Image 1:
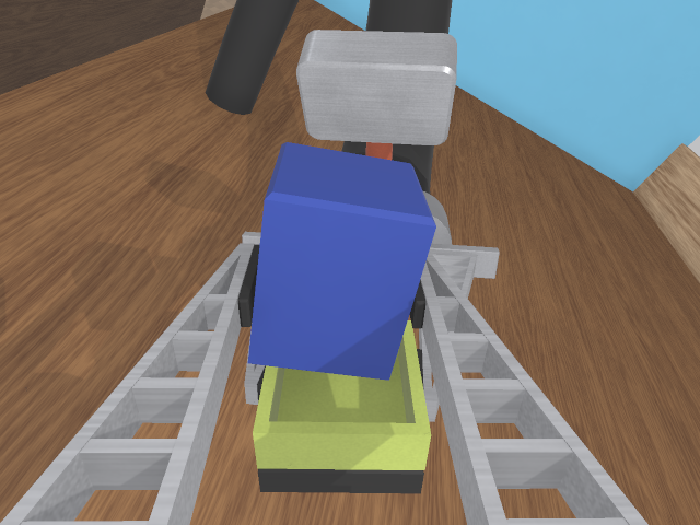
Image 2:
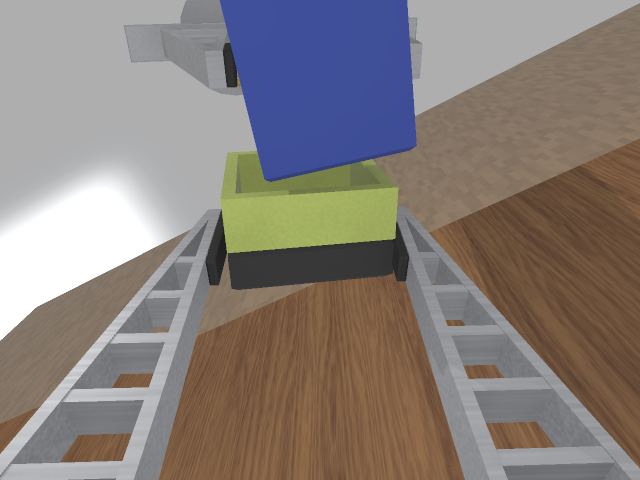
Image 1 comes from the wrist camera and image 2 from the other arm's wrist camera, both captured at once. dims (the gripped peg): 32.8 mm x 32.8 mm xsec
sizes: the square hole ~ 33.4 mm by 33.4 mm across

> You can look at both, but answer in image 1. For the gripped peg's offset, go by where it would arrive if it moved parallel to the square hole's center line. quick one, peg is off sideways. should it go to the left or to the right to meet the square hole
to the right

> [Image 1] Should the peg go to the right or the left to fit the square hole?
It should go to the right.

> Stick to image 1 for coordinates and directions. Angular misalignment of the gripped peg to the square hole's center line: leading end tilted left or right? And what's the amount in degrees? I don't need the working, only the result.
left, 9°

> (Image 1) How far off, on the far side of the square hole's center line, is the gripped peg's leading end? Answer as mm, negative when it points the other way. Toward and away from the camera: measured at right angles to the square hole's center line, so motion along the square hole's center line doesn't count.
6.9

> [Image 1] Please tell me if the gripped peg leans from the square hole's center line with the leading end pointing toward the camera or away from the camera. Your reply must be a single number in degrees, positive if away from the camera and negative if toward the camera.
-2
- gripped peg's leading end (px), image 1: [320, 330]
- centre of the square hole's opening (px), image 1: [342, 368]
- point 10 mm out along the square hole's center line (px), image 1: [343, 339]
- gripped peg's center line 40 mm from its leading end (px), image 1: [348, 188]
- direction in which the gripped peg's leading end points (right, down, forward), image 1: [-0.18, 0.84, 0.50]
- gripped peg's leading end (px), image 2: [327, 146]
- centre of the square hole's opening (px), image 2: [301, 167]
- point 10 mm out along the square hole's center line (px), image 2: [300, 128]
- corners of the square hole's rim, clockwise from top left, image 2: [237, 154], [350, 148], [381, 183], [235, 193]
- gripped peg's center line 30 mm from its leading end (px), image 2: [304, 8]
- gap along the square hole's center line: 6.9 mm
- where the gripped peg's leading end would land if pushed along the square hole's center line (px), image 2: [328, 173]
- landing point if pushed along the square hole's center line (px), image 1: [321, 350]

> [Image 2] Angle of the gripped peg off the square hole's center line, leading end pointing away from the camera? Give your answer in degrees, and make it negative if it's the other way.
3
